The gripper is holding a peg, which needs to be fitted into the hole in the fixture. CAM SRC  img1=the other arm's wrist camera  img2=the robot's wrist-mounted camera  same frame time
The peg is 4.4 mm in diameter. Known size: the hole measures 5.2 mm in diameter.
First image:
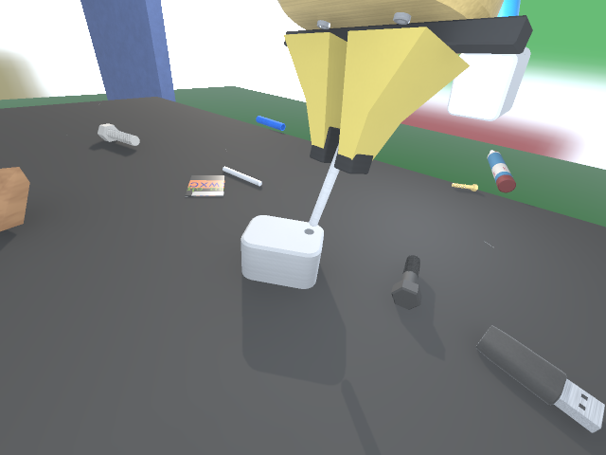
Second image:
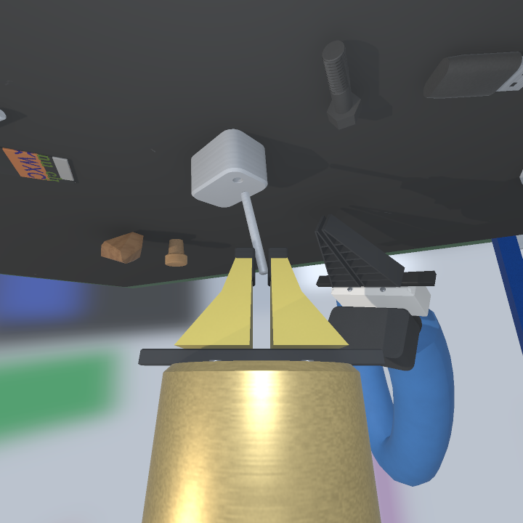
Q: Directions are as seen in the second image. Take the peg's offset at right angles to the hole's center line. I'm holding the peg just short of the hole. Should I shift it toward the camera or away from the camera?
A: I should shift it toward the camera.

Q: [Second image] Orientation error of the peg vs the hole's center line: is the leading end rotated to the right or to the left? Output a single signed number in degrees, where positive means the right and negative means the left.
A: -9

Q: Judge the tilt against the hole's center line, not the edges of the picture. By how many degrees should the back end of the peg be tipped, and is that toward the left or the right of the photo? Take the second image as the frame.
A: 9°, toward the left.

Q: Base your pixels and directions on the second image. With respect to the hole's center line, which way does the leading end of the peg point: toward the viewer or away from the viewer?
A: Away

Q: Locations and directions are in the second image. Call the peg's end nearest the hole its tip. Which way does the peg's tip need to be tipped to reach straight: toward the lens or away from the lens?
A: Toward the lens, by 6°.

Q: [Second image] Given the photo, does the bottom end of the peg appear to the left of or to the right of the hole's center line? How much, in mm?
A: 3.1 mm right

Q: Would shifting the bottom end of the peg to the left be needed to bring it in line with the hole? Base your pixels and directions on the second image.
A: Yes

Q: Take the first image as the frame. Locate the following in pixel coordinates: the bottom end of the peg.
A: (312, 224)

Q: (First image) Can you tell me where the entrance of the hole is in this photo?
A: (309, 231)

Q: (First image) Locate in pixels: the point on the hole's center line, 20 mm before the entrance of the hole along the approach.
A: (313, 198)

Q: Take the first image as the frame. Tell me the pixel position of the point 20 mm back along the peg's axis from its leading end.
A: (325, 191)

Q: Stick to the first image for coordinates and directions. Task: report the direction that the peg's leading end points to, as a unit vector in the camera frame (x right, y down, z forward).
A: [-0.28, 0.77, 0.57]

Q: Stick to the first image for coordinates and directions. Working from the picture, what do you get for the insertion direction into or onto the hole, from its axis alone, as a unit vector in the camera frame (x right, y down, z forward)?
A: [-0.11, 0.83, 0.54]

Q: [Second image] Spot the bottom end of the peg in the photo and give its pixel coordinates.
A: (244, 193)

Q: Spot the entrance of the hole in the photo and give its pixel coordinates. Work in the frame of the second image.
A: (237, 180)

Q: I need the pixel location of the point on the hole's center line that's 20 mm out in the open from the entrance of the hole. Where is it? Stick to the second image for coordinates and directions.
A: (239, 216)

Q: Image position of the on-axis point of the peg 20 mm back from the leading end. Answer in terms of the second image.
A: (252, 227)

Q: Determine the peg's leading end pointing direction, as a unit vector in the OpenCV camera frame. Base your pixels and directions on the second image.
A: [-0.23, -0.92, 0.31]

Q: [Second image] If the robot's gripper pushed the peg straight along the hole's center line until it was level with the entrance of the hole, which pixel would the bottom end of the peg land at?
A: (243, 181)

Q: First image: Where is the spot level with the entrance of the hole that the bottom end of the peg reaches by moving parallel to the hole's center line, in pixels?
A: (311, 235)

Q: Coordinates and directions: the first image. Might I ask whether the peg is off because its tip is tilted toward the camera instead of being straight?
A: No
